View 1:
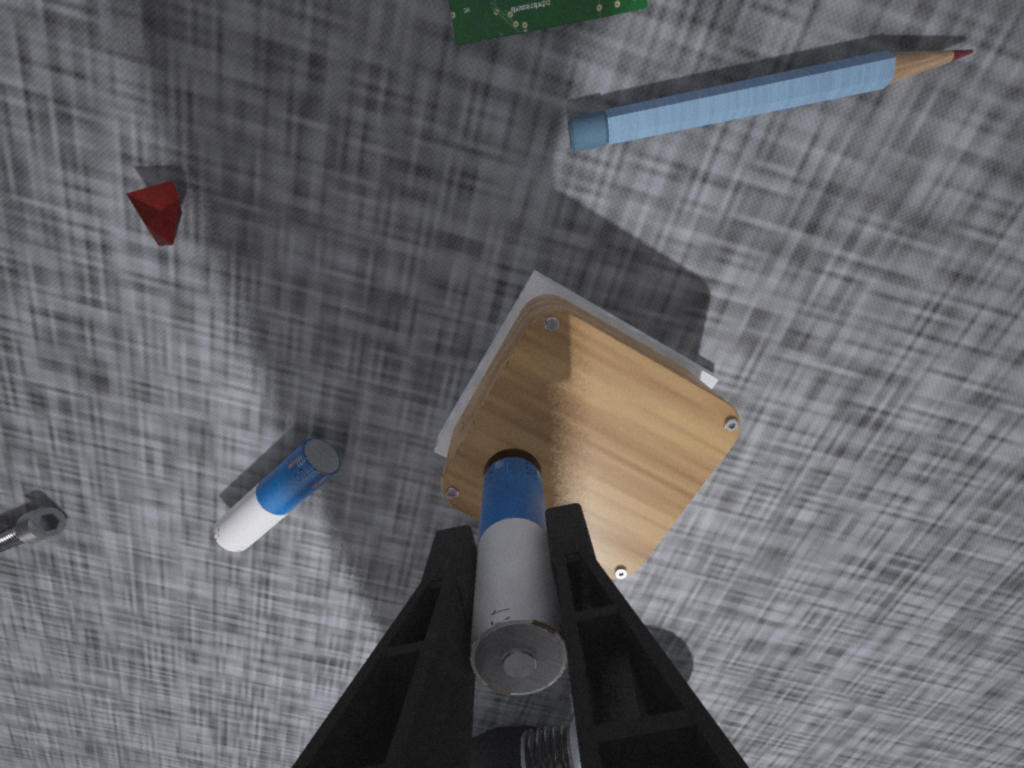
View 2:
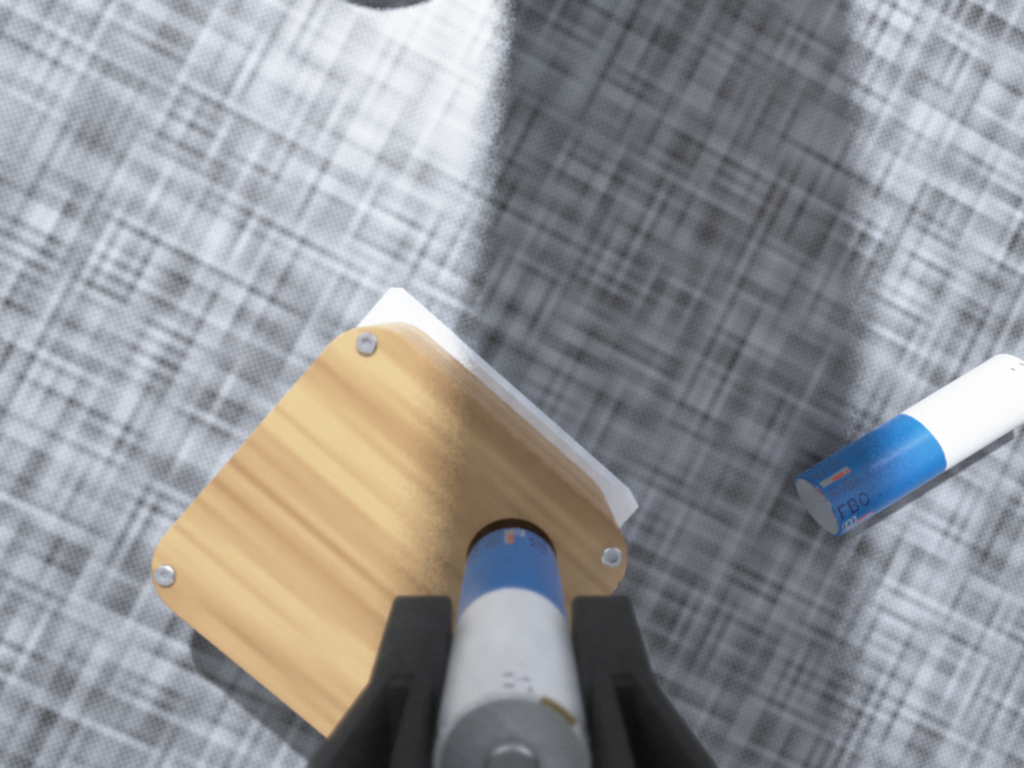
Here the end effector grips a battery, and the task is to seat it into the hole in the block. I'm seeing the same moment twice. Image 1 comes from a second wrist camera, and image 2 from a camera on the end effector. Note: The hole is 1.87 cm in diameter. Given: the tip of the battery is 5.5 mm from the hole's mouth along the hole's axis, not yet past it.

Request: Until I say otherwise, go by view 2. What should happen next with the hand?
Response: It's lined up and straight, so push it straight in.
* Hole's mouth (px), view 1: [512, 475]
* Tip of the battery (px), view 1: [512, 483]
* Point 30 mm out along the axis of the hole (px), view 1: [514, 530]
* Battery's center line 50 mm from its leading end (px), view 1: [516, 600]
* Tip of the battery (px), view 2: [512, 573]
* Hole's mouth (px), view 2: [511, 563]
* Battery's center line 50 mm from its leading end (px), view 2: [512, 701]
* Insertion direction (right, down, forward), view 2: [0.00, -0.11, 0.99]
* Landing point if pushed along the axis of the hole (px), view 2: [512, 563]
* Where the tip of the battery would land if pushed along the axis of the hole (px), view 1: [512, 474]
